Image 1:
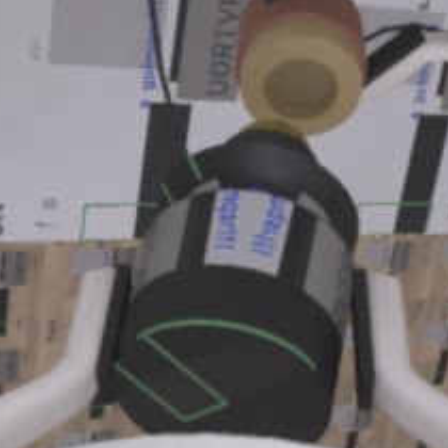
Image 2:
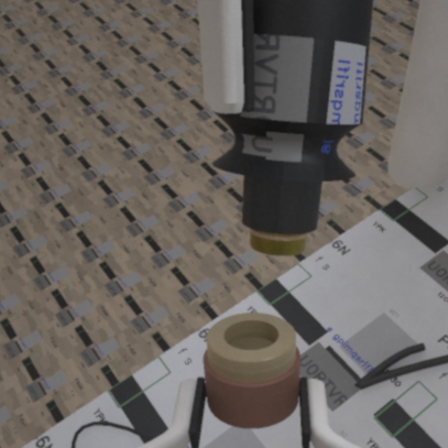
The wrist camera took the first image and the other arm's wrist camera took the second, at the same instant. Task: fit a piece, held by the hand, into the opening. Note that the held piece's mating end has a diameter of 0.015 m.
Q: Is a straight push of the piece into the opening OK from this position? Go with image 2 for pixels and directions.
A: Not yet. Swing the piece's rear end 4 deg left and 5 deg towards the camera, pivoting on its tip. Shift the piece 7.6 mm left and 1.0 mm towards the camera. Then guide it straight in.
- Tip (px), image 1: (271, 149)
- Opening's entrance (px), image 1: (300, 90)
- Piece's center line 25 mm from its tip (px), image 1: (253, 242)
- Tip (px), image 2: (277, 247)
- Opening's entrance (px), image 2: (251, 334)
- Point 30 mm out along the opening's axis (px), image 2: (248, 237)
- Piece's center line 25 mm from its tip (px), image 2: (285, 146)
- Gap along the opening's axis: 26.7 mm
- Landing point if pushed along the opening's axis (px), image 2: (277, 332)
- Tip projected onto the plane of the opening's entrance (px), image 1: (274, 70)
